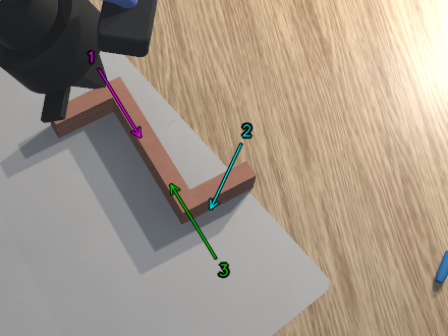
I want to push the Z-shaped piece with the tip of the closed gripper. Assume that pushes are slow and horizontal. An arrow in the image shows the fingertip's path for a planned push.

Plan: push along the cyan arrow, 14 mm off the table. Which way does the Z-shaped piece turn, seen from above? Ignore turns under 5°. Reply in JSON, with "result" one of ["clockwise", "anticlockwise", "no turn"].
{"result": "clockwise"}

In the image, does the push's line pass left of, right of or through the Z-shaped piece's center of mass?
Right of it

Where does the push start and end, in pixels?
From (241, 144) to (210, 208)
